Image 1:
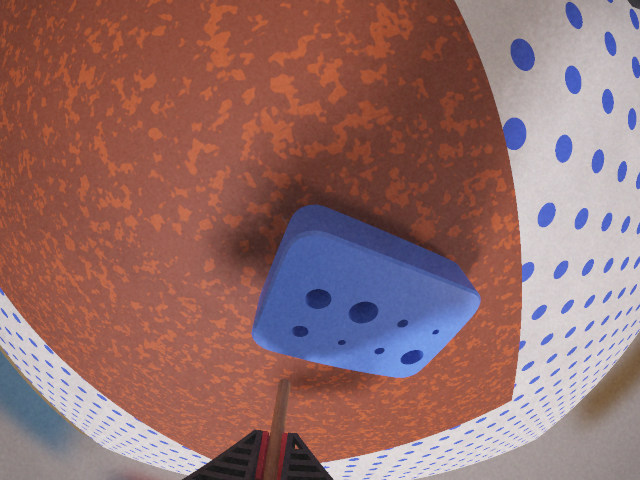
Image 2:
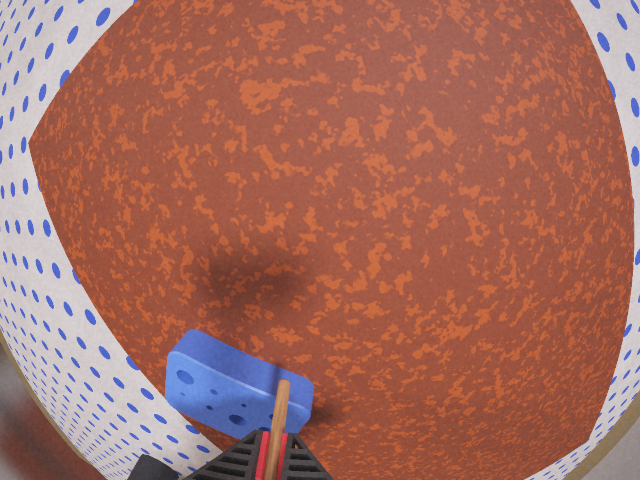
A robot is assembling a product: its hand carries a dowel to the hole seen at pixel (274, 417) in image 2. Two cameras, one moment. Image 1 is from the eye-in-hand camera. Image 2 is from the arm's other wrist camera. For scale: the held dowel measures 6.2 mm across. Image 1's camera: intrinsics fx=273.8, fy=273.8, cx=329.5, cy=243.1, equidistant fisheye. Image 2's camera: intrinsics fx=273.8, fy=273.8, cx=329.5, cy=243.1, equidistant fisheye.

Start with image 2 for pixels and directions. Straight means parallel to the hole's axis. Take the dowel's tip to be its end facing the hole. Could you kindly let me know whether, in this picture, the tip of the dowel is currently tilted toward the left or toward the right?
The tip is tilted toward the left.

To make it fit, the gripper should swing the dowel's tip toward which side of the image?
Right

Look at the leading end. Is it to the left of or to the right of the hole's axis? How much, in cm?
0.0 cm

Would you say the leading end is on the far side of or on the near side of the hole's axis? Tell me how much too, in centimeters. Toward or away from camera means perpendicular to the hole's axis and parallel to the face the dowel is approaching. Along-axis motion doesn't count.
3.9 cm to the near side

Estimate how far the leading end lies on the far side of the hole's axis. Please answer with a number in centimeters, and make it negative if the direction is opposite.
-3.9

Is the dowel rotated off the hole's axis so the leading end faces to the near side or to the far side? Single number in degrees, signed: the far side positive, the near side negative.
-5

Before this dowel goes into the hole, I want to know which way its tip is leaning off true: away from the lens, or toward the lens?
Toward the lens
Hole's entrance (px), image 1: (299, 331)
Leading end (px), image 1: (285, 380)
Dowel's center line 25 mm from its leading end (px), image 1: (279, 420)
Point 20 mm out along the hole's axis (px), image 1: (298, 370)
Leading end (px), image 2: (285, 379)
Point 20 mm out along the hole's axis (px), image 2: (268, 443)
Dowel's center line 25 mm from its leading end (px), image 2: (279, 420)
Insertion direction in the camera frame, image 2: [0.05, -0.30, 0.95]
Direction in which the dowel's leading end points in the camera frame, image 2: [0.00, -0.39, 0.92]
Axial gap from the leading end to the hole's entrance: 0.1 cm
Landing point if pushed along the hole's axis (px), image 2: (285, 378)
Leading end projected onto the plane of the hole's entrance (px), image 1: (285, 378)
